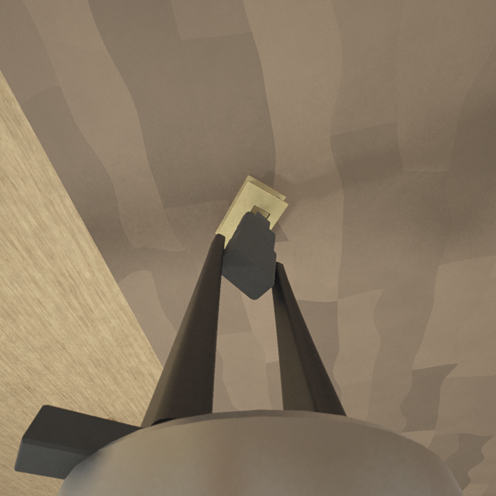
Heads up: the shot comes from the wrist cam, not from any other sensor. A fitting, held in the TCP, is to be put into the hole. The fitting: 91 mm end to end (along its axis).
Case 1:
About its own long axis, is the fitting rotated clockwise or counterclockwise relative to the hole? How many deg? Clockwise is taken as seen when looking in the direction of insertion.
clockwise, 11°
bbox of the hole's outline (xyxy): [250, 205, 269, 220]
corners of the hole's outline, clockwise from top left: (254, 205), (269, 214), (265, 220), (250, 212)
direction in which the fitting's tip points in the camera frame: [0.14, -0.41, 0.90]
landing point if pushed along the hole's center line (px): (261, 214)
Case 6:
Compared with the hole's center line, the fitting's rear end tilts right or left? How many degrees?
left, 7°
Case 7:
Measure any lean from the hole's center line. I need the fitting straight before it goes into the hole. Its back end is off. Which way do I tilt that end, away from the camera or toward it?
Away from the camera.
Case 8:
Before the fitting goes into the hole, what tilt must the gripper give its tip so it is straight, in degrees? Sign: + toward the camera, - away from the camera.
+6°
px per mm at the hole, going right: 1.2
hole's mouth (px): (260, 213)
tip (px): (261, 219)
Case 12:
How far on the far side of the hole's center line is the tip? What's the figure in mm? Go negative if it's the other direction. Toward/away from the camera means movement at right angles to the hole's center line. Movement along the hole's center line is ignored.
+1.3
